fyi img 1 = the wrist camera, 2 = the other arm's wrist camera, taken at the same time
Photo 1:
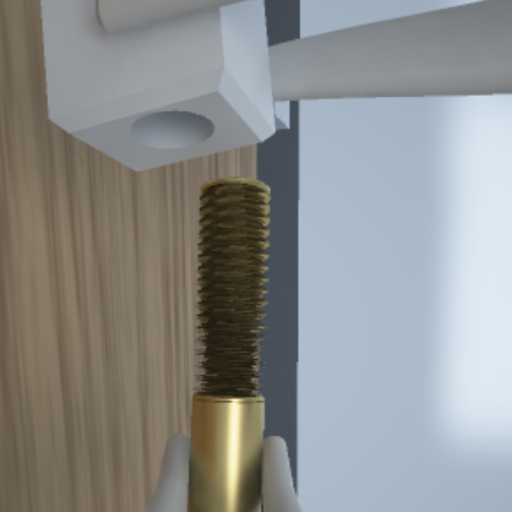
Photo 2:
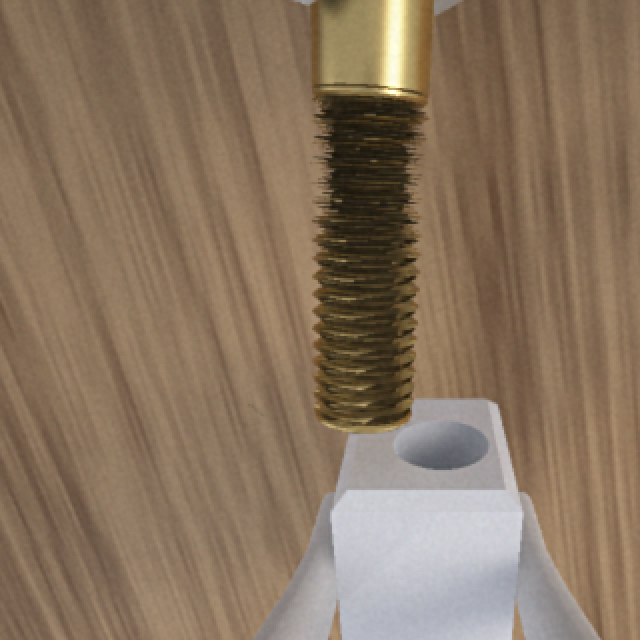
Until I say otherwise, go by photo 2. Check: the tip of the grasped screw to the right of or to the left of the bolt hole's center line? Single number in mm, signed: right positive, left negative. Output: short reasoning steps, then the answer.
Leading end at (363, 415), bolt hole at (441, 443)
Gap along the axis ≈ 9.9 mm
Pushed straight in, it lands at (366, 467)
Its miss has a component of 75.1 px left
Scale that way ≈ 5.78 px/mm
Offset = 75.1 / 5.78 = 13.0 mm
=> -13.0

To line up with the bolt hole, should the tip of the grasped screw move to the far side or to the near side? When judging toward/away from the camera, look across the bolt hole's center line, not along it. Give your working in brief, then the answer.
Photo 2: leading end at (363, 415), bolt hole at (441, 443)
Photo 1: leading end at (235, 188), bolt hole at (172, 131)
Let g be the gap along the axis, d the offset away from photo 2's camera, and s the offset to the right in photo 2
s ≈ -13.0 mm
In photo 2 it looks 4.3 mm out along the axis: 0.86 g + 0.51 d + 0.04 s = 4.3
In photo 1 it looks 12.7 mm across the axis (right is positive): -0.88 d - 0.48 s = 12.7
Solving: g = 10.0 mm, d = -7.3 mm
=> Far side

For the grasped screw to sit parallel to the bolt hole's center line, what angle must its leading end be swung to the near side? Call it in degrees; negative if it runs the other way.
-6

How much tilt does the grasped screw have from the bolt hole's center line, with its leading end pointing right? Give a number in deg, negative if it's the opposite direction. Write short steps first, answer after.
Leading end at (363, 415)
50 mm back along its center line: (371, 59)
If it were straight, that would be at (343, 52)
The difference has a component of 25.1 px right
At about 7.98 px/mm, that's 25.1 / 7.98 = 3.1 mm
Its tail end leans asin(3.1 / 50) = 4° that way, so its leading end points left
=> -4
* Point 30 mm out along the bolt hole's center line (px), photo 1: (184, 278)
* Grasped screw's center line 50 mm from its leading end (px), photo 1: (227, 418)
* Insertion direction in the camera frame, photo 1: [-0.08, -1.00, 0.04]
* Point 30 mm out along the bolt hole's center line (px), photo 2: (443, 278)
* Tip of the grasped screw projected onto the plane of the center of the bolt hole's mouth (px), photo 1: (231, 144)

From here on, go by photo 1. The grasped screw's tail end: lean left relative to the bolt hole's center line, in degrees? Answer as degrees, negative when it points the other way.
7

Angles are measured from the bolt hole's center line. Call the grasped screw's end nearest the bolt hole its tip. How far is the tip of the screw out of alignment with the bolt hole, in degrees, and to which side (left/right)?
7 degrees, right
